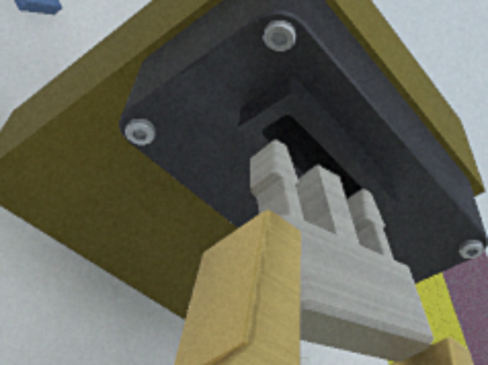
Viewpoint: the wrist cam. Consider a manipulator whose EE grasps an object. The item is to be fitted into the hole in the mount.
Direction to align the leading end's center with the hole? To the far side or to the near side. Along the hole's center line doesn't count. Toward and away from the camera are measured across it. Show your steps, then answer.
Leading end at (315, 178), hole at (322, 170)
Gap along the axis ≈ 12.2 mm
Pushed straight in, it lands at (314, 139)
Its miss has a component of 30.7 px to the near side
Scale that way ≈ 3.4 px/mm
Offset = 30.7 / 3.4 = 9.0 mm
Answer: far side

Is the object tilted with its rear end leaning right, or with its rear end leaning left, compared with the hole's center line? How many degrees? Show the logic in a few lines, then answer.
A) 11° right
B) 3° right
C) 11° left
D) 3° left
Leading end at (315, 178)
30 mm back along its center line: (352, 318)
If it were straight, that would be at (318, 306)
The difference has a component of 34.0 px right
At about 6.07 px/mm, that's 34.0 / 6.07 = 5.6 mm
Its rear end leans asin(5.6 / 30) = 11° that way, so its leading end points left
Answer: A

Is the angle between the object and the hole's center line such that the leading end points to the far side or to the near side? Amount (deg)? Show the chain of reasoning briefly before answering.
If it were straight, the object would be seen about 43° from end-on
It's seen about 54° from end-on
Its rear end leans 54 - 43 = 11° to the far side, so its leading end points to the near side
Answer: 11° to the near side
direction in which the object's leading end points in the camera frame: [-0.22, -0.74, 0.63]
